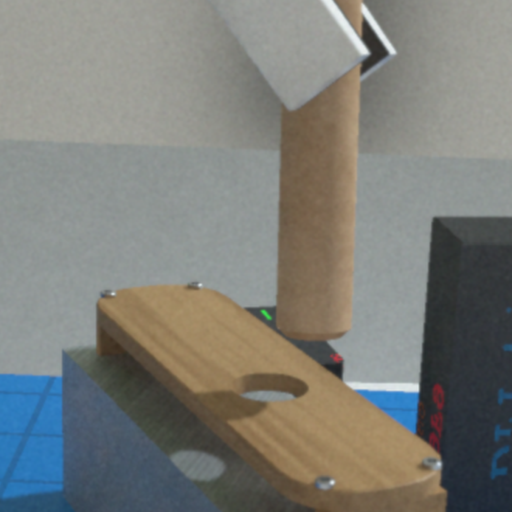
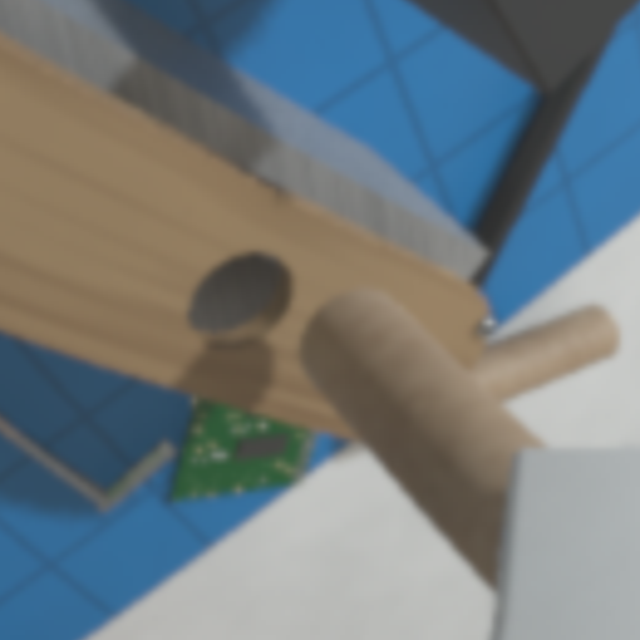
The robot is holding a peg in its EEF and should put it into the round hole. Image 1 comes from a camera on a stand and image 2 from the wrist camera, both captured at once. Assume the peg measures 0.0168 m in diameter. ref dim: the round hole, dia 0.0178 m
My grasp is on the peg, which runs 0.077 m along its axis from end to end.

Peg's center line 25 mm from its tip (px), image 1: [316, 223]
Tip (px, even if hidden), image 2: [346, 333]
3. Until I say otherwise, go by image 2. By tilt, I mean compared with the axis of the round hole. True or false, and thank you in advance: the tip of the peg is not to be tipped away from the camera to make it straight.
True
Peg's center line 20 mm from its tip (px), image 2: [413, 407]
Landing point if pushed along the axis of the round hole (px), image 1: [310, 394]
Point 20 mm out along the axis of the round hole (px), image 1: [273, 303]
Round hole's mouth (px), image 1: [269, 386]
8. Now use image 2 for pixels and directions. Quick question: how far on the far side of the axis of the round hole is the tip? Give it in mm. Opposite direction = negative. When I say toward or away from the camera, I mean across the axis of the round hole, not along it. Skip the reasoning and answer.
4.4
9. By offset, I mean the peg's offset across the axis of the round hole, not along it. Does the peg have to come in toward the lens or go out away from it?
in
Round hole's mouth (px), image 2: [241, 302]
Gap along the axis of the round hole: 14.1 mm
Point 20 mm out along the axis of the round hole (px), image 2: [306, 382]
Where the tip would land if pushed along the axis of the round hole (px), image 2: [299, 281]
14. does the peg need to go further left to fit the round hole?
yes
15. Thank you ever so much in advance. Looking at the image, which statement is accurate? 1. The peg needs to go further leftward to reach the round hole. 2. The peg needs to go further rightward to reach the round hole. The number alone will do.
1
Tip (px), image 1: [313, 335]
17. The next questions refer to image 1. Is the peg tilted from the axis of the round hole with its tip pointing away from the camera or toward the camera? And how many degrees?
9° toward
